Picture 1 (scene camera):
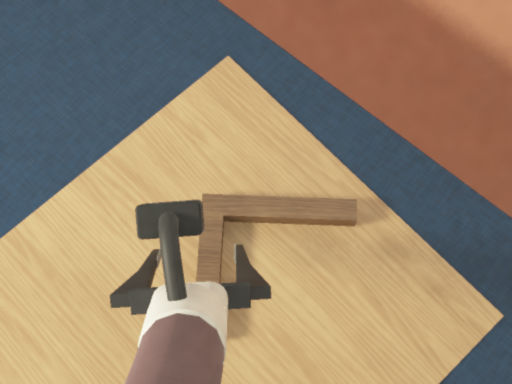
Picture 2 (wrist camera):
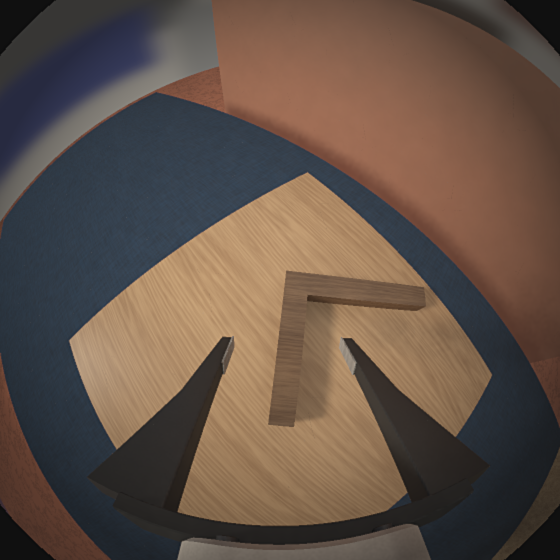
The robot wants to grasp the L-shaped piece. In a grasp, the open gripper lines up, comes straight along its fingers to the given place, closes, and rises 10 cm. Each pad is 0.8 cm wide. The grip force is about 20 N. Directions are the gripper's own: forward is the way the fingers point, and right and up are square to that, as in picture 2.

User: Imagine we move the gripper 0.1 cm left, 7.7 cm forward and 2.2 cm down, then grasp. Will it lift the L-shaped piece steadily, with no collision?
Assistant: Yes

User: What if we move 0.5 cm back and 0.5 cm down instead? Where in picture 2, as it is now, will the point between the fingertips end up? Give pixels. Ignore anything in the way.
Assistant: (287, 352)

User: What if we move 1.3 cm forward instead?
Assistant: (286, 334)

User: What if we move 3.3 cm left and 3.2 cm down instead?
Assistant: (238, 379)

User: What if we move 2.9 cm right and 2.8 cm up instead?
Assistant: (335, 302)

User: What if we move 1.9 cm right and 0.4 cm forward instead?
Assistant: (315, 340)

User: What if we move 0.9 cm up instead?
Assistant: (288, 330)

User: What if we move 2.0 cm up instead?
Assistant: (288, 315)

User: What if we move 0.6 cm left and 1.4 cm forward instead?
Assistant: (277, 333)
